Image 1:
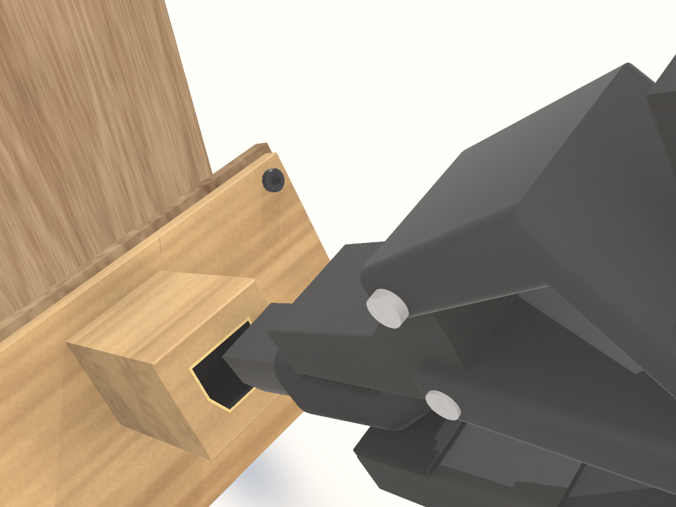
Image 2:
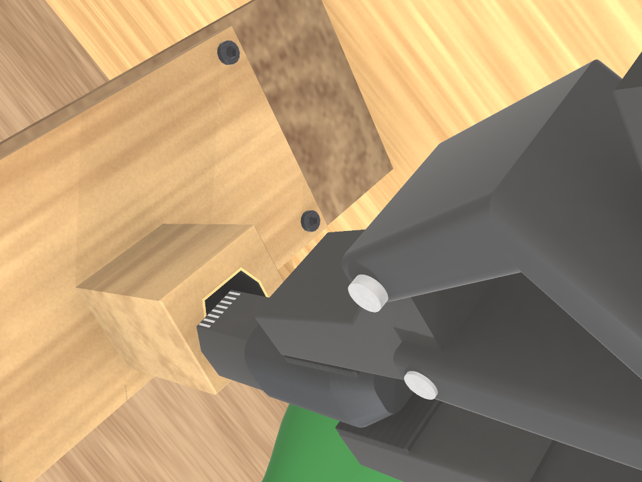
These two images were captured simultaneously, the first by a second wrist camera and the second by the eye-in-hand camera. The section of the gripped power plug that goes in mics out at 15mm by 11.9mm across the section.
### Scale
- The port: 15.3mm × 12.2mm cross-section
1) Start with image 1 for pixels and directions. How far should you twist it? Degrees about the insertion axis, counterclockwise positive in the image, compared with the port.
-6.9

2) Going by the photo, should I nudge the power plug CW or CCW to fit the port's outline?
Nudge it 6.9° CW.

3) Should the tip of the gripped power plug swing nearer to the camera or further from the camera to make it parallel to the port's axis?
nearer

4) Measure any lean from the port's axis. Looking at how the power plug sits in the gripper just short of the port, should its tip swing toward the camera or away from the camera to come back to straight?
Its tip should swing 2.9° toward the camera.

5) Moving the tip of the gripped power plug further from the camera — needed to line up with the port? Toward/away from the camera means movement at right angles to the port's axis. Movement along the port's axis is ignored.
no

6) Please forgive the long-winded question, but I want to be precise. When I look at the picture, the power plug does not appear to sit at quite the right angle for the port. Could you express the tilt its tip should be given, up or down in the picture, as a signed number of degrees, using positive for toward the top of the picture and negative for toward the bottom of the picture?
+2.3°

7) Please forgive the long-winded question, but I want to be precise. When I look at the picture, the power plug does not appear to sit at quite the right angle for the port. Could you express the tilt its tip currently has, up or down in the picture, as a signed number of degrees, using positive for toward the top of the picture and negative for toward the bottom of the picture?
-2.3°

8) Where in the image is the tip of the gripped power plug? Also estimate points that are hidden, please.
(263, 350)

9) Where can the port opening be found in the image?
(234, 368)

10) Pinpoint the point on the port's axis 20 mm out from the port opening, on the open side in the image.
(297, 382)

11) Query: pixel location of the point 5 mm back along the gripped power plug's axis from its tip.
(277, 352)

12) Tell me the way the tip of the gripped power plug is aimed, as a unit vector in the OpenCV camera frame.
[-0.63, 0.03, 0.78]

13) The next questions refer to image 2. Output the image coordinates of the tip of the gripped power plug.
(227, 328)

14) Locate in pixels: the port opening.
(236, 308)

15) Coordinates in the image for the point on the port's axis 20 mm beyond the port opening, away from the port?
(296, 317)

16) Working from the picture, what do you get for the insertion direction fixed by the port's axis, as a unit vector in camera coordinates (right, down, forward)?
[-0.66, -0.02, 0.75]

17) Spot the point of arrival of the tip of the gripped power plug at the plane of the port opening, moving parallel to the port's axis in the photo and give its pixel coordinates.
(218, 326)

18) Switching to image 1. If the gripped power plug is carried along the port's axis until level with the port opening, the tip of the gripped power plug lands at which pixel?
(253, 348)
